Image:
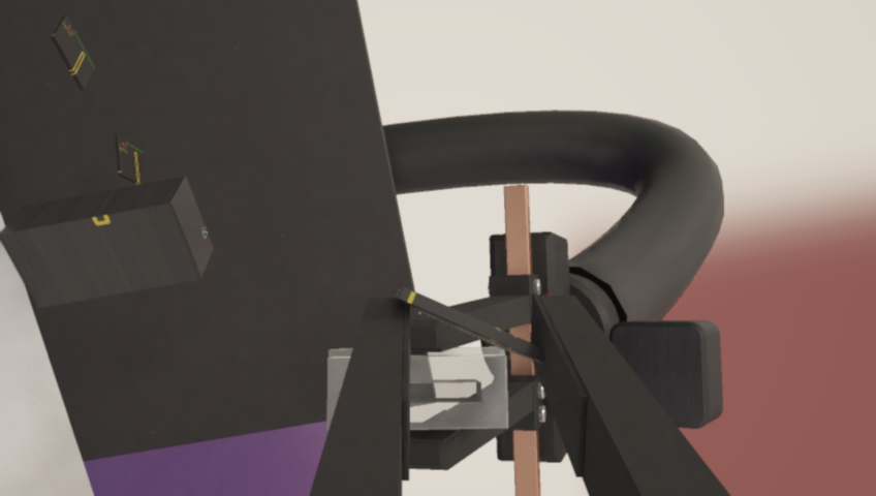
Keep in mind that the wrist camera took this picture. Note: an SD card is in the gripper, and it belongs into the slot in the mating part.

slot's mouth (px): [417, 393]
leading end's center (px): [452, 321]
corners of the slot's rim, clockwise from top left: [353, 384], [481, 382], [481, 402], [353, 404]
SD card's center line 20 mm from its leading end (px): [464, 323]
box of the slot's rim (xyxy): [353, 382, 481, 404]
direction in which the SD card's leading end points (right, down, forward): [-0.08, 0.08, 0.99]
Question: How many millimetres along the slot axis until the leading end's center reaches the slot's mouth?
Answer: Hard to tell when looking along the axis: probably 5 to 22 mm. A side view would settle it.
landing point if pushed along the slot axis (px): [450, 322]
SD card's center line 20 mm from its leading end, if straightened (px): [458, 318]
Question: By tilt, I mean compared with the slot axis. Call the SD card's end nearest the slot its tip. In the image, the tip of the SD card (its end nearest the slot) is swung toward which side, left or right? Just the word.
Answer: left
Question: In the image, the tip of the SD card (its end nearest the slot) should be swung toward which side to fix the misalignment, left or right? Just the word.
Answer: right
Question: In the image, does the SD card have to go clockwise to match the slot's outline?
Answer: No.
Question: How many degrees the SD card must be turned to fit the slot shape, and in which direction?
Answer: 24° counterclockwise
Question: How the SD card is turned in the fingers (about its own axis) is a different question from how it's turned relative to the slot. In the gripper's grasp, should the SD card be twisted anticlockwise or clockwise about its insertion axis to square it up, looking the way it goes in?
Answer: Anticlockwise
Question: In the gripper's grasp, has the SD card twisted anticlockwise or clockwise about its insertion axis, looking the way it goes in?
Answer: Clockwise
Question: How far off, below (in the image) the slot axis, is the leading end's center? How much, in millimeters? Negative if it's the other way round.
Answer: -14.3
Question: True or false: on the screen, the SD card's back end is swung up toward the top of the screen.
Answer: False
